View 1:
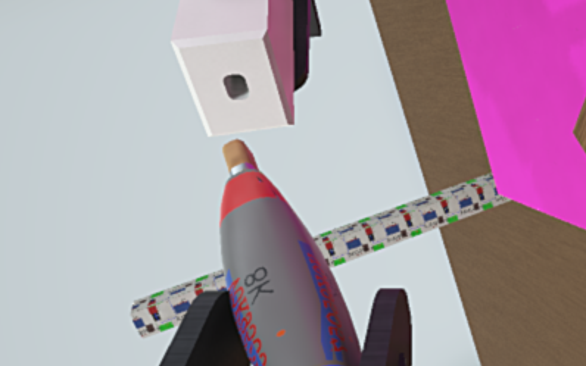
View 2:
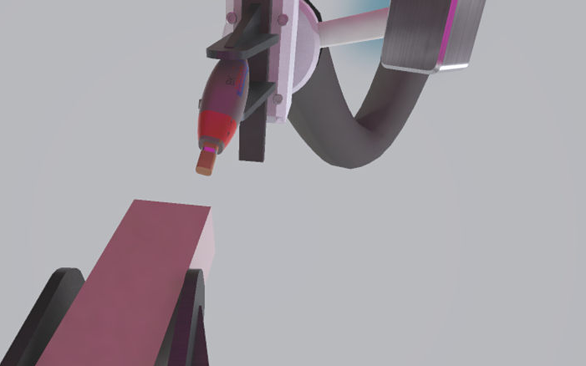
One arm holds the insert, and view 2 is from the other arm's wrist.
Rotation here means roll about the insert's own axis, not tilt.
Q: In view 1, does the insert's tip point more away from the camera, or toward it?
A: away
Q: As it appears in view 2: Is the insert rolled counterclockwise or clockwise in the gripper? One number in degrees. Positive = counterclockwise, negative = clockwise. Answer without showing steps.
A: -14.5
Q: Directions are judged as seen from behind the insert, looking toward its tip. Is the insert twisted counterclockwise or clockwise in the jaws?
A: counterclockwise
